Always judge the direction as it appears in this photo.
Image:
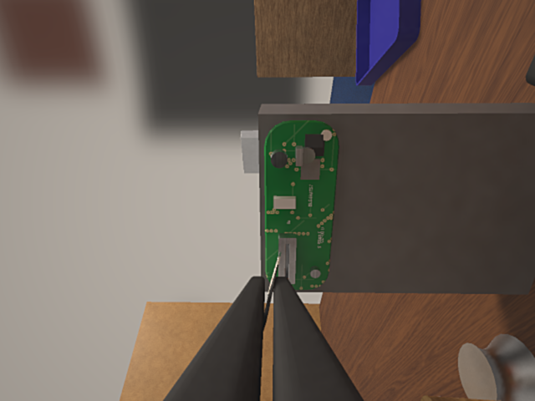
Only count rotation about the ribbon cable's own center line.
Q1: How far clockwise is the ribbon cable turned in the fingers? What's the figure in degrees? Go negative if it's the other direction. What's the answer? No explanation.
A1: 13
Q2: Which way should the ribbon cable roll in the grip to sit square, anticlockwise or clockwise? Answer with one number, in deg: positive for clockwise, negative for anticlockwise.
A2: -13
